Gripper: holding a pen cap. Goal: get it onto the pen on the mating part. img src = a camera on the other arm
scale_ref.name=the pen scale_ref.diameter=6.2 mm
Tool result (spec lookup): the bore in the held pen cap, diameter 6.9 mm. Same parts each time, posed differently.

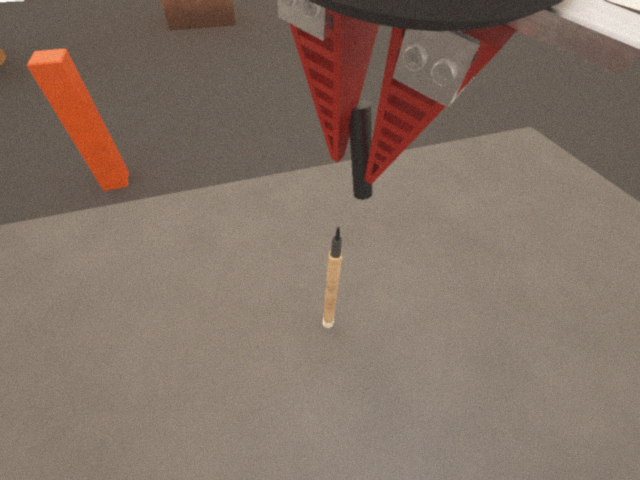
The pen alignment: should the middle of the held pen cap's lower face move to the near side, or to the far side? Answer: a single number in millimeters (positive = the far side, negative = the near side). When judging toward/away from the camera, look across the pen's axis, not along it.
+1.8

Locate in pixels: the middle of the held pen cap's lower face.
(362, 194)

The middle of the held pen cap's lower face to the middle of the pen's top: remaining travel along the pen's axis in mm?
27.3 mm

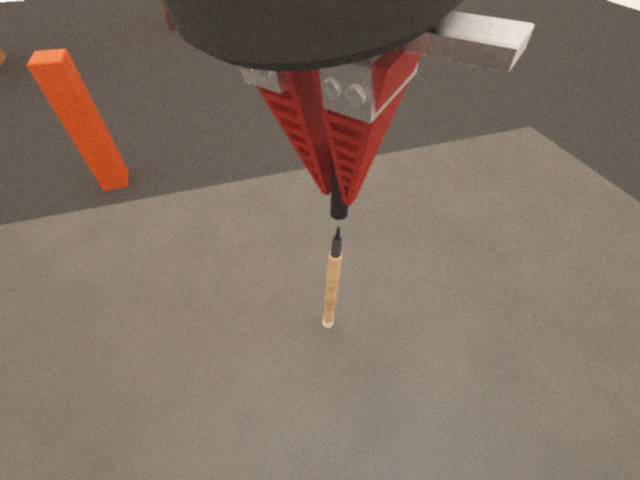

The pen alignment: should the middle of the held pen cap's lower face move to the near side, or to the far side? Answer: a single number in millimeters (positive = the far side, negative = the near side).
+2.0

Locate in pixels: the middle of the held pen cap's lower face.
(338, 214)

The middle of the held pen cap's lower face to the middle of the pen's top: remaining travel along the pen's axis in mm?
12.0 mm

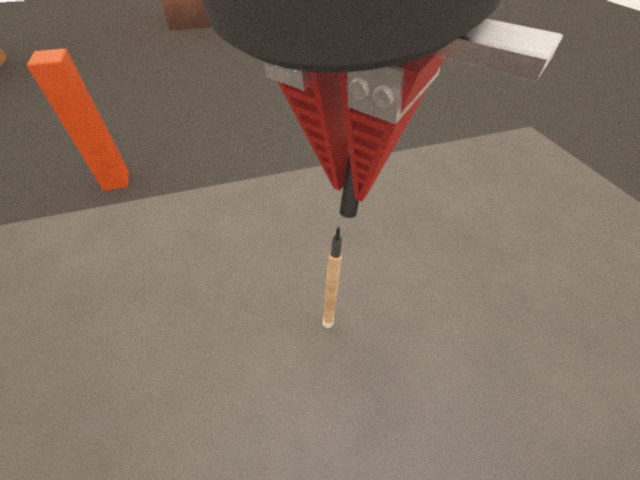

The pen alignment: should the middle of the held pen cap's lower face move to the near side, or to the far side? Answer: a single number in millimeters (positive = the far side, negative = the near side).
+0.6

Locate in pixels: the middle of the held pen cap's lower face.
(347, 213)

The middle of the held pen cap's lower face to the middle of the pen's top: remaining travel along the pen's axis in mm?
11.8 mm

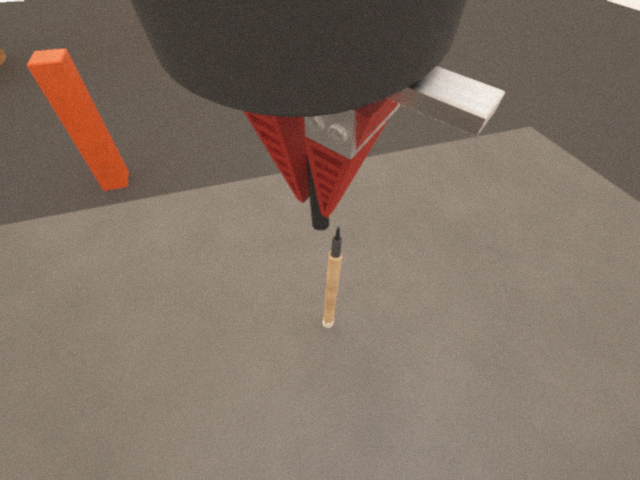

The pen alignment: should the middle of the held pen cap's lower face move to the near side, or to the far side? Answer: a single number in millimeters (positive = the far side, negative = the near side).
+6.0

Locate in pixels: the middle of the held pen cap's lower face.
(320, 225)

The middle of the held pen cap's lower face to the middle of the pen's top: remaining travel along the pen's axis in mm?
7.0 mm

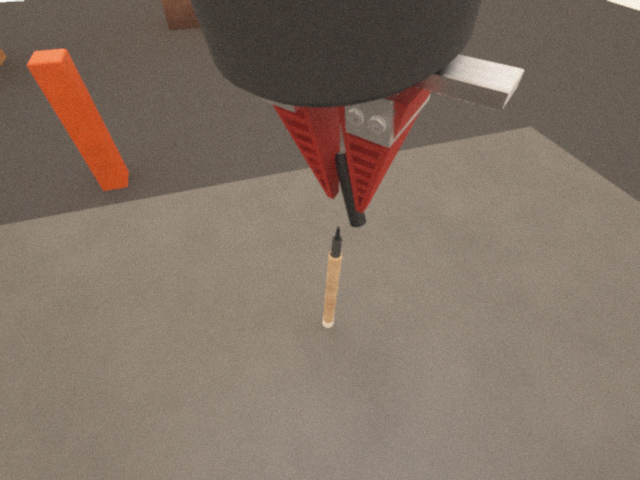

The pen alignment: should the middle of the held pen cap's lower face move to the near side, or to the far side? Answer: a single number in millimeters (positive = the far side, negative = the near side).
-3.5

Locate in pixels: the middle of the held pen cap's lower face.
(358, 222)

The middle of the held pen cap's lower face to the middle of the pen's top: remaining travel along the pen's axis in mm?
2.2 mm

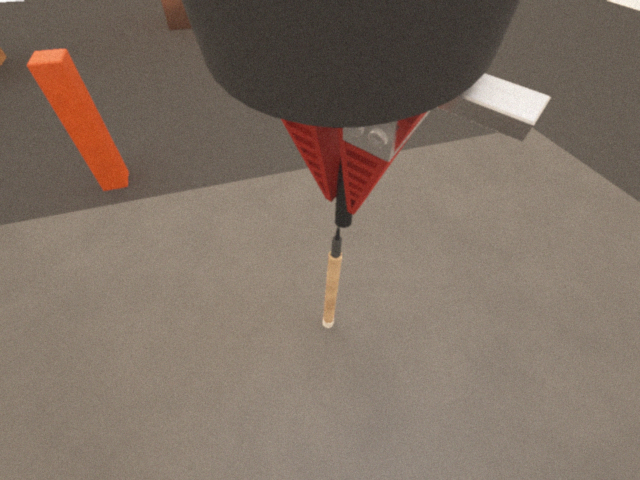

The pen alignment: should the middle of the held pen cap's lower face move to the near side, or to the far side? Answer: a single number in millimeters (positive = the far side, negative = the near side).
+1.6

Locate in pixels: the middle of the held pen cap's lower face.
(343, 222)

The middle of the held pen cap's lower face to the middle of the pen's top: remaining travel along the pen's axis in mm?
5.9 mm
